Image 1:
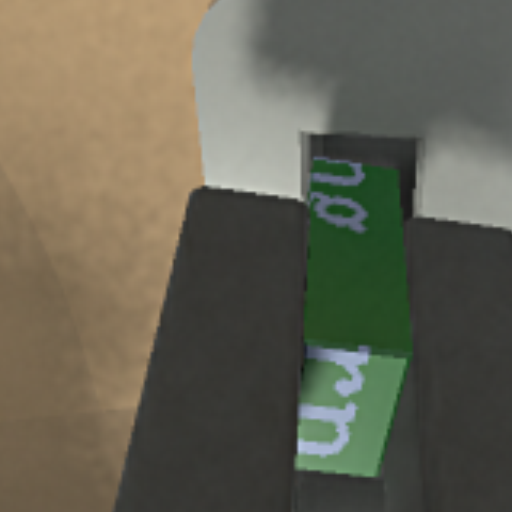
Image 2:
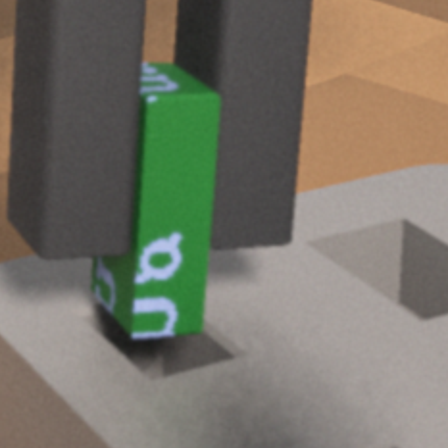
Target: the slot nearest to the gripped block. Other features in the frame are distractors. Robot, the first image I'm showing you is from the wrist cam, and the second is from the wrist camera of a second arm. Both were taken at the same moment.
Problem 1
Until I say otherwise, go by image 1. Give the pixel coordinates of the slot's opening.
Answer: (361, 208)
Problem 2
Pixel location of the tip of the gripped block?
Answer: (343, 220)
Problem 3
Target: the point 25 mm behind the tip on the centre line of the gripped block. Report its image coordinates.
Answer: (343, 385)
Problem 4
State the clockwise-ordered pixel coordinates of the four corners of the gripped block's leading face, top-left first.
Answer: (316, 159), (392, 170), (368, 276), (298, 267)
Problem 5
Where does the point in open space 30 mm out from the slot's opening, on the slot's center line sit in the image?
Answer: (328, 421)
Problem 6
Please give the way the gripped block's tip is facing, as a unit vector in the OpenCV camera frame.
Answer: [0.00, -0.59, 0.81]
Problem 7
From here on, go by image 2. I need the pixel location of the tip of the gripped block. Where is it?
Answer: (144, 313)
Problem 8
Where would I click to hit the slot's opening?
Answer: (158, 331)
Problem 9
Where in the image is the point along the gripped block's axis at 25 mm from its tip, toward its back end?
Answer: (158, 108)
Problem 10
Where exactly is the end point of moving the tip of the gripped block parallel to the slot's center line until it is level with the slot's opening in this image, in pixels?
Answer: (144, 333)
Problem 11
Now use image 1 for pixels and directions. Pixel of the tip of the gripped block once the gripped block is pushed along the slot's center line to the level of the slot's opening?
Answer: (346, 205)
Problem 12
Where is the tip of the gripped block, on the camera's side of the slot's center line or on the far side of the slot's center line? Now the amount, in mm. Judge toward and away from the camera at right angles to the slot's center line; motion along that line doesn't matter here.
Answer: Camera's side, 0.1 mm
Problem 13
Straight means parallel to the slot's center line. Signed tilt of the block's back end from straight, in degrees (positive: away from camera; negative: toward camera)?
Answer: -4°
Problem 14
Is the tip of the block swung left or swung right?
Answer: It's swung left.
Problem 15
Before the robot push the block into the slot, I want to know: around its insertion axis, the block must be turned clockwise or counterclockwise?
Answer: Counterclockwise
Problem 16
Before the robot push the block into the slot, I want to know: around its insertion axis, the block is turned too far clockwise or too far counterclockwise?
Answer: Too far clockwise
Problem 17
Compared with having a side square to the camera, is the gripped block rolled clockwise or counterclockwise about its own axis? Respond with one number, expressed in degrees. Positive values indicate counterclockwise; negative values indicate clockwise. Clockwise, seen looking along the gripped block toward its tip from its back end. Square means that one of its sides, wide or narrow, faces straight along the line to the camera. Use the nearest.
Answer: -9
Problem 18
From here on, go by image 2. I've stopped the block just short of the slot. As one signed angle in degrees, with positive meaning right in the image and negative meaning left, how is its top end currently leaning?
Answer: 3°
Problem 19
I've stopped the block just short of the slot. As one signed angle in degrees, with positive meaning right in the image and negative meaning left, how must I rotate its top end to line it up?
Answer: -3°
